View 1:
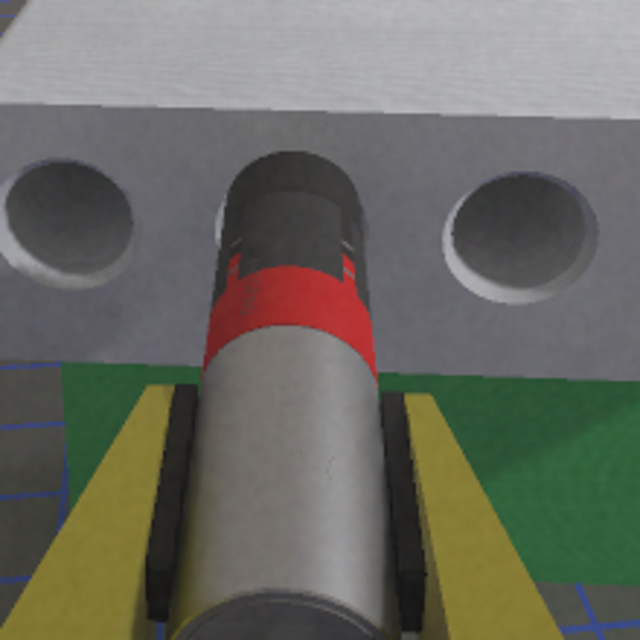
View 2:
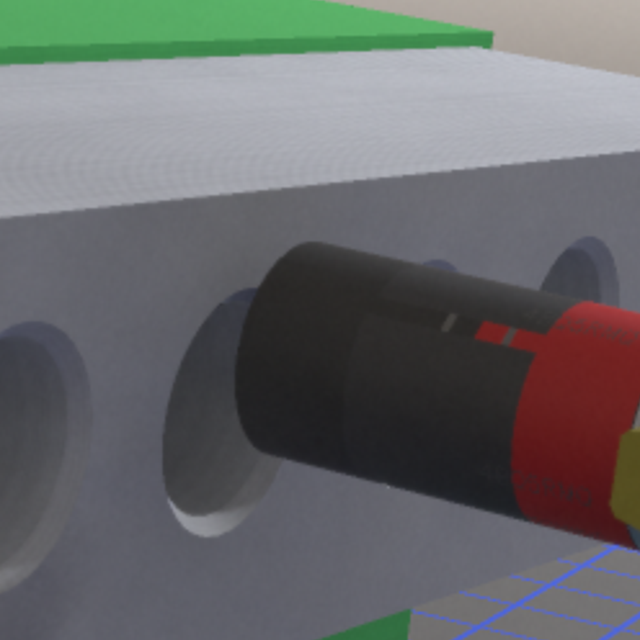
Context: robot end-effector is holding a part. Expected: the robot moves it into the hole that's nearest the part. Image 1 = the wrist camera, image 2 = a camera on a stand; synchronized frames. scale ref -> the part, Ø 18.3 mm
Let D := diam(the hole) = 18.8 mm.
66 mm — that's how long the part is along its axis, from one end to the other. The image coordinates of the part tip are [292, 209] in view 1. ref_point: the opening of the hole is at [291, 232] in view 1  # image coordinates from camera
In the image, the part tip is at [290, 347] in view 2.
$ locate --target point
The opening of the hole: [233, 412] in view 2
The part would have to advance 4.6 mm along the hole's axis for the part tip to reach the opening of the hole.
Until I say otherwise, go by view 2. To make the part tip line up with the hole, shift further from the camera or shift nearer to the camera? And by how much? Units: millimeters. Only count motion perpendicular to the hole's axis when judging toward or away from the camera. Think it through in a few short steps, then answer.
View 2: tip at [290, 347], hole at [233, 412]
View 1: tip at [292, 209], hole at [291, 232]
Let g be the gap along the axis, d the offset away from view 2's camera, and s the offset downward in view 2
s ≈ -6.4 mm
In view 2 it looks 3.2 mm out along the axis: 0.87 g + 0.5 d + 0.01 s = 3.2
In view 1 it looks 0.1 mm across the axis (right is positive): 0.97 d - 0.22 s = 0.1
Solving: g = 4.5 mm, d = -1.3 mm
So: Further, 1.3 mm
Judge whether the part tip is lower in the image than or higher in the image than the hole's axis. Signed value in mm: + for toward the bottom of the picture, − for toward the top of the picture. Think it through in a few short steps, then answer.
Tip at [290, 347], hole at [233, 412]
Gap along the axis ≈ 4.6 mm
Pushed straight in, it lands at [244, 336]
Its miss has a component of 76.4 px toward the top of the picture
Scale that way ≈ 11.86 px/mm
Offset = 76.4 / 11.86 = 6.4 mm
So: -6.4
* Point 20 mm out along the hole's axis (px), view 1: [289, 324]
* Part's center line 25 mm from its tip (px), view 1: [290, 331]
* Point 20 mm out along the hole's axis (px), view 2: [440, 465]
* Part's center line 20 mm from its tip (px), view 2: [501, 398]
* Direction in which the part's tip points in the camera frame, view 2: [-0.86, -0.22, 0.47]
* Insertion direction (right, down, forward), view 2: [-0.86, -0.22, 0.47]
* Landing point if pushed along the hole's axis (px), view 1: [293, 191]
